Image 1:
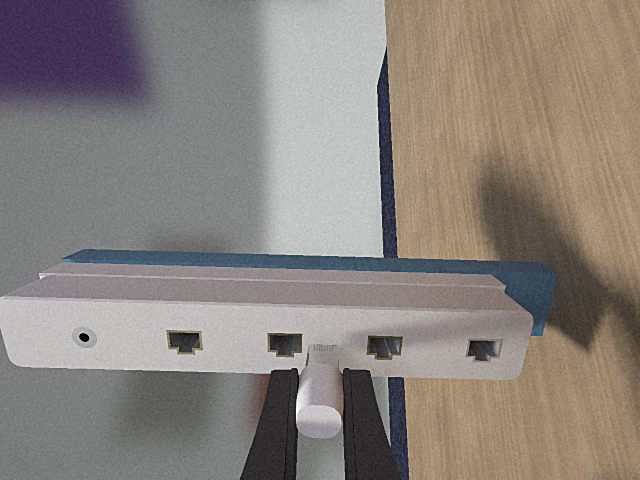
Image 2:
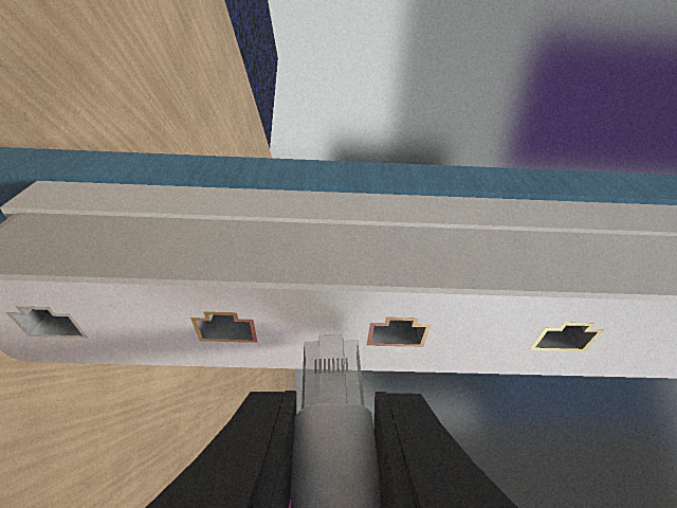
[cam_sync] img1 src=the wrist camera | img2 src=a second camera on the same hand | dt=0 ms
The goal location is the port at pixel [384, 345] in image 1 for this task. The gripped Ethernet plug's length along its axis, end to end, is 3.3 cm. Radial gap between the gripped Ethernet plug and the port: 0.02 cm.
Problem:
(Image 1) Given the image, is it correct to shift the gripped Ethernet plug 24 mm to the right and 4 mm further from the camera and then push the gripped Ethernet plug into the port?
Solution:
Not yet. Swing the gripped Ethernet plug's back end 3° to the right, pivoting on its tip. Then make that move, and guide it straight in.

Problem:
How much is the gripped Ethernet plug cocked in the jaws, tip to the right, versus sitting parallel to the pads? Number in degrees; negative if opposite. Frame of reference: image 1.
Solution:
3
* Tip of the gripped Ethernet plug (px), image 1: (323, 351)
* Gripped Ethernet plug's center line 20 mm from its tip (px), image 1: (320, 389)
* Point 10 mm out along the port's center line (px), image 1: (389, 361)
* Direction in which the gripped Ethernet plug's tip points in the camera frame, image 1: [0.05, -0.27, 0.96]
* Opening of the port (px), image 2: (225, 330)
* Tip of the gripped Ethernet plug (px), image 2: (331, 348)
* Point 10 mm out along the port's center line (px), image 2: (213, 370)
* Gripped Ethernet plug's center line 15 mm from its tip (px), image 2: (333, 417)
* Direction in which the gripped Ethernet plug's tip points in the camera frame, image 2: [-0.05, -0.65, 0.76]
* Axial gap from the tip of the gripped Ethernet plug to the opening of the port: 4 mm
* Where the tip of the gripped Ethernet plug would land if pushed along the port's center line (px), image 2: (331, 332)
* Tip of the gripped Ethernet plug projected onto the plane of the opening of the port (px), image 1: (323, 345)

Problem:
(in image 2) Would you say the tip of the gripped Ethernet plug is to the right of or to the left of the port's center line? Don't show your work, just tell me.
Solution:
Right

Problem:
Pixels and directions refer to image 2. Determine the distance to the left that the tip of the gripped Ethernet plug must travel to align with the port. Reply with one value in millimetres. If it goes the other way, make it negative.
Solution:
24
